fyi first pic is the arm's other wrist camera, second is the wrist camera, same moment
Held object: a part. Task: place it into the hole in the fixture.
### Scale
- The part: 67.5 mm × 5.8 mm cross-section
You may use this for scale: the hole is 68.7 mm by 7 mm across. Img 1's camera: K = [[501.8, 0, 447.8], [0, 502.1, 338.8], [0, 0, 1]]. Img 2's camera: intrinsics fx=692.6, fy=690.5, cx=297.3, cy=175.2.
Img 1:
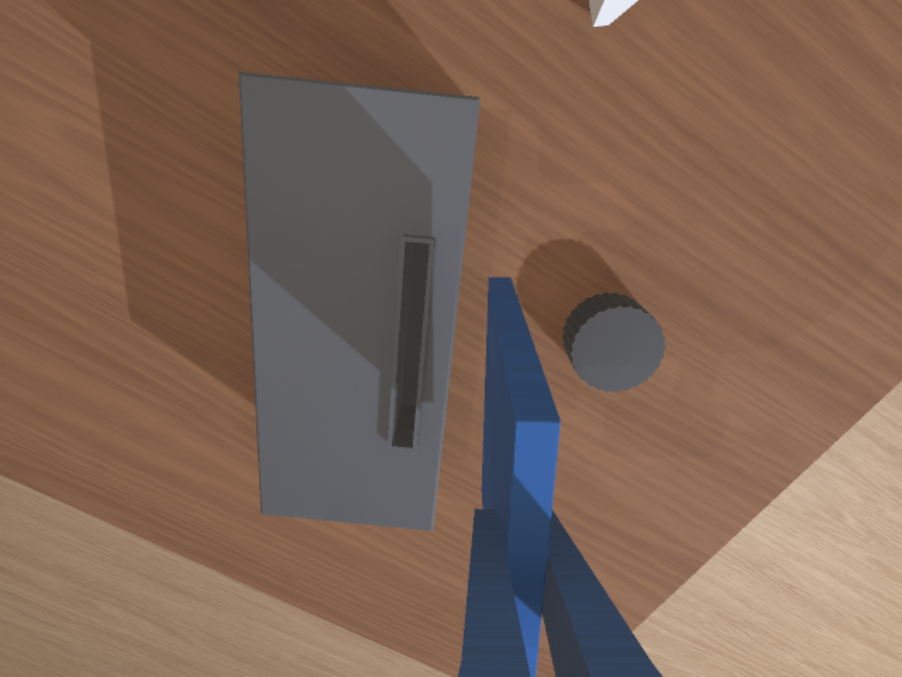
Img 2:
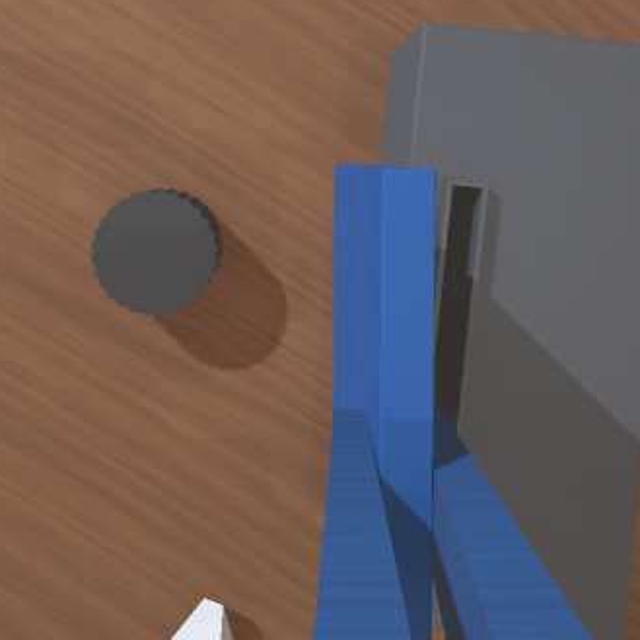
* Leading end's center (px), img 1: (494, 392)
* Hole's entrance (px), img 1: (409, 353)
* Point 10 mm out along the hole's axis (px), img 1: (405, 366)
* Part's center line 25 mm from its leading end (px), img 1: (500, 440)
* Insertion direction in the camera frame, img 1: [0.03, -0.37, 0.93]
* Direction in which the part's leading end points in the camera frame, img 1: [0.03, -0.37, 0.93]
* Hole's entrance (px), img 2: (452, 332)
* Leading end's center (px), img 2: (347, 322)
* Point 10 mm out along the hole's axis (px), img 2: (463, 344)
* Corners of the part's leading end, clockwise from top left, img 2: (334, 163), (361, 163), (359, 479), (332, 479)
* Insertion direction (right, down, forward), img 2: [-0.02, -0.03, 1.00]
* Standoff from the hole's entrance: 0.014 m
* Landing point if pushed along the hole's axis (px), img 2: (341, 308)
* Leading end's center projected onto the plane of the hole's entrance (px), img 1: (492, 371)
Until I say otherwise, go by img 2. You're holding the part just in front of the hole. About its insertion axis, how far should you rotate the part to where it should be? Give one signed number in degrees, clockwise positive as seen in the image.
+5°
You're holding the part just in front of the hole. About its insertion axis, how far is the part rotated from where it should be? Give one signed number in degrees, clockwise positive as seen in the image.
-5°
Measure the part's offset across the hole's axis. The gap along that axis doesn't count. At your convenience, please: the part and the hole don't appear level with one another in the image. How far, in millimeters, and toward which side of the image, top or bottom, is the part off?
Toward the top, 6 mm
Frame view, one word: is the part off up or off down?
up
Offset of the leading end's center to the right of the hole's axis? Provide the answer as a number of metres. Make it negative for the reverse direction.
-0.026
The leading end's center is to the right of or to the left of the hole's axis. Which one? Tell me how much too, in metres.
0.026 m left
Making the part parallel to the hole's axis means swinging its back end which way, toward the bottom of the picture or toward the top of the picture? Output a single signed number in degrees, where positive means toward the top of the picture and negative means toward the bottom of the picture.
0
